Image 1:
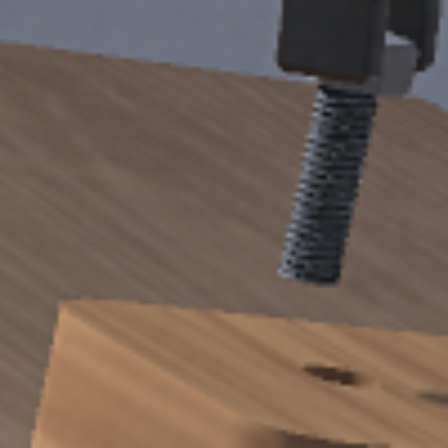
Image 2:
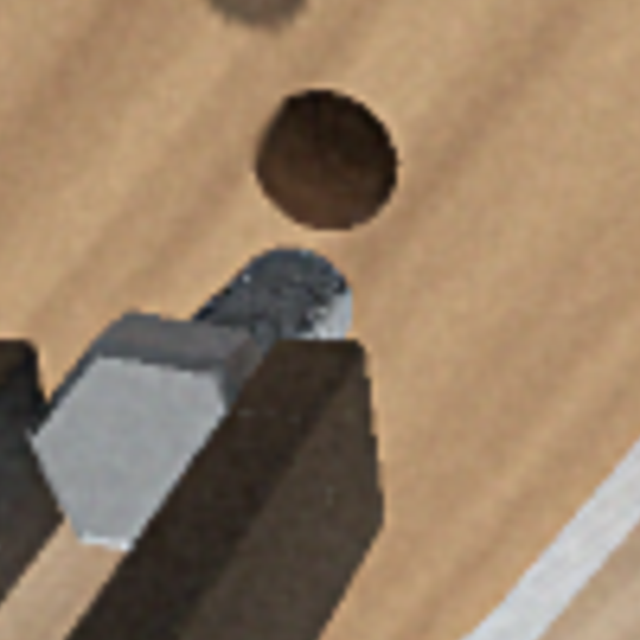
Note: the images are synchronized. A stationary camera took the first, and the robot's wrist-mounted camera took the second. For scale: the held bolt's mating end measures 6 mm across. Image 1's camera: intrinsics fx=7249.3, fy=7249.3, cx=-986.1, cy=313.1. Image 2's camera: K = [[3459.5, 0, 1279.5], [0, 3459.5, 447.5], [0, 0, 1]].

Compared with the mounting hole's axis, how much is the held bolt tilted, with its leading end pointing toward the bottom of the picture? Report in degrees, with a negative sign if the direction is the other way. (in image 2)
0
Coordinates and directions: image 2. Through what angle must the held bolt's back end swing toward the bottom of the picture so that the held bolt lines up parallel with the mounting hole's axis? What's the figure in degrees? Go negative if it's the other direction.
0
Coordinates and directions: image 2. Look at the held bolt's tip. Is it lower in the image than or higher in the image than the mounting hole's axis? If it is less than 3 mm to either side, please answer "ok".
Lower
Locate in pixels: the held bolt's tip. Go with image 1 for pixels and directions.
(308, 279)
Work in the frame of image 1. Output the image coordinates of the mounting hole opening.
(341, 376)
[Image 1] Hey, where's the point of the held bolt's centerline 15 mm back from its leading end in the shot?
(342, 123)
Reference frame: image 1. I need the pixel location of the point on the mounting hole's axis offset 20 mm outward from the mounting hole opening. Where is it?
(387, 168)
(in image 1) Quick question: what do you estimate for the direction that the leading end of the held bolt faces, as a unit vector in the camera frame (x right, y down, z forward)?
[-0.17, 0.96, 0.22]
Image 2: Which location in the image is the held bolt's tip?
(295, 301)
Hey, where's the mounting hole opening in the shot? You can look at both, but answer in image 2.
(325, 160)
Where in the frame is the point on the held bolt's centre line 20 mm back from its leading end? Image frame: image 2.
(171, 429)
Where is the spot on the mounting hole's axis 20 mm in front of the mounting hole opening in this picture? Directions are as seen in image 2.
(209, 266)
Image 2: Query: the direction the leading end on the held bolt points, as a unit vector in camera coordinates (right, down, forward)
[0.00, -0.32, 0.95]
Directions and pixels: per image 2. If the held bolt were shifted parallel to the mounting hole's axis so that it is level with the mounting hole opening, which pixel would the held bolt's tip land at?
(338, 257)
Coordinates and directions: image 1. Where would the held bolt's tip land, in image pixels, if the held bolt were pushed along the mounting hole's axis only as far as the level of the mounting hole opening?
(289, 362)
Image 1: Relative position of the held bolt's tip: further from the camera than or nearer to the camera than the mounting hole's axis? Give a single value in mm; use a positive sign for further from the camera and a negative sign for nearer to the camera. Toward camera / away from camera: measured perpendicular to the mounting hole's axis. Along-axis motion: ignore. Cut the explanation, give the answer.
1.4
